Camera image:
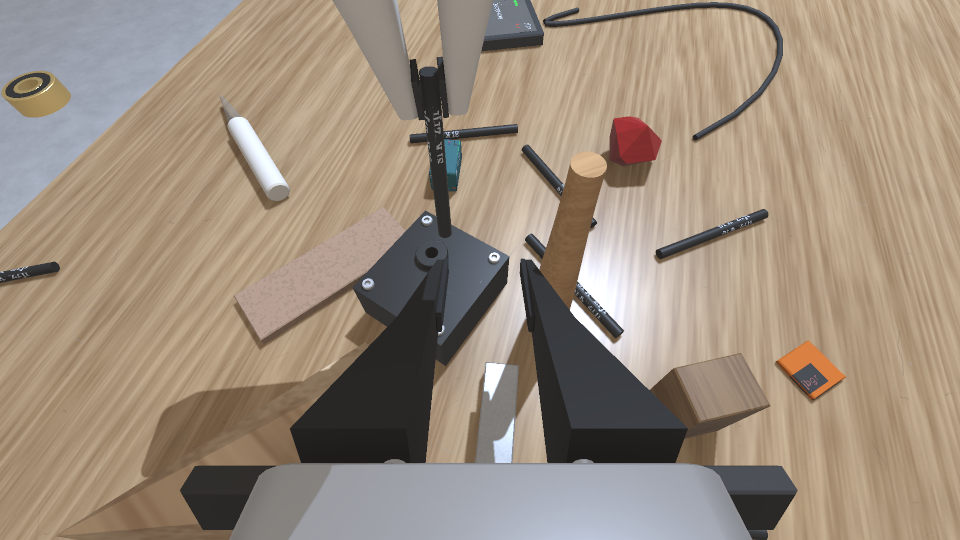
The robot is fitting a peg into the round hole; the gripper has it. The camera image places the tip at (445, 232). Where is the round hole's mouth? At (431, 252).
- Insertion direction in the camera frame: [0.01, 0.52, 0.85]
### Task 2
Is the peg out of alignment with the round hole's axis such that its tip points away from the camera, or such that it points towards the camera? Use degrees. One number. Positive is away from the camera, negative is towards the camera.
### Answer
-5
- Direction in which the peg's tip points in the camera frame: [0.00, 0.60, 0.80]
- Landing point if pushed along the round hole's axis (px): (448, 261)
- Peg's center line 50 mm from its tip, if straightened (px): (433, 147)
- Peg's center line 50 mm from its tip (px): (435, 138)
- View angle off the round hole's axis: 35°
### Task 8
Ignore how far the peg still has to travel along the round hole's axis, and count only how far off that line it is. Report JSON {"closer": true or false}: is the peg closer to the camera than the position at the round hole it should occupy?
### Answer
{"closer": true}
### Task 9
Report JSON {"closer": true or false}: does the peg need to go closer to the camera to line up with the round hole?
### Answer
{"closer": false}
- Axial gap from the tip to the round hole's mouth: 23 mm
